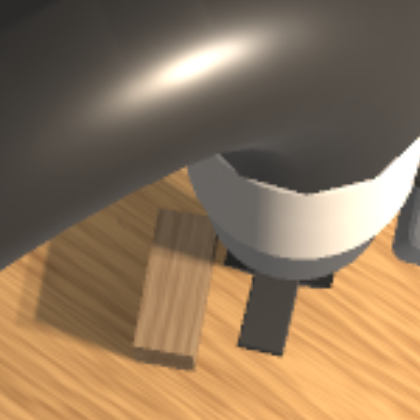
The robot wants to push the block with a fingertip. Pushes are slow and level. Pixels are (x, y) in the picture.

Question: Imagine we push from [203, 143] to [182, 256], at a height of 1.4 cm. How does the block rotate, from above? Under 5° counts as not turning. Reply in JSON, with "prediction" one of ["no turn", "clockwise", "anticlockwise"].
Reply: {"prediction": "no turn"}
